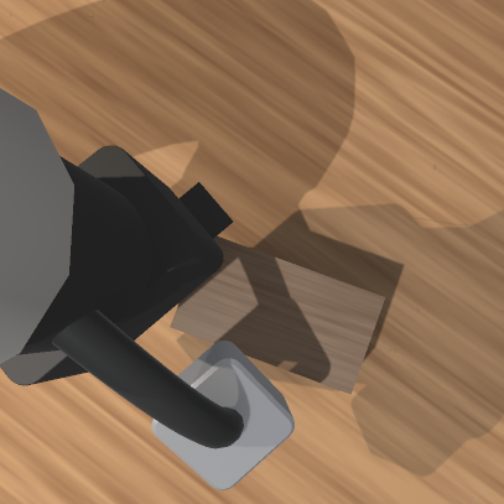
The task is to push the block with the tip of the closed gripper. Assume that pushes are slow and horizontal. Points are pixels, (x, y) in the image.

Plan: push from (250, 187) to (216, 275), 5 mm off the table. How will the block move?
It slides, and turns counterclockwise by about 30° (seen from above).
